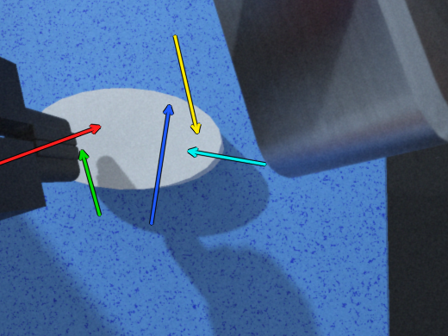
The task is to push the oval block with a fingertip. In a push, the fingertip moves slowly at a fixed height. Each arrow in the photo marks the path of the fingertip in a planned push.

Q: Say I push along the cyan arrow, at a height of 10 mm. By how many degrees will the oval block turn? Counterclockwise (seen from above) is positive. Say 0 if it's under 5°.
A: 0
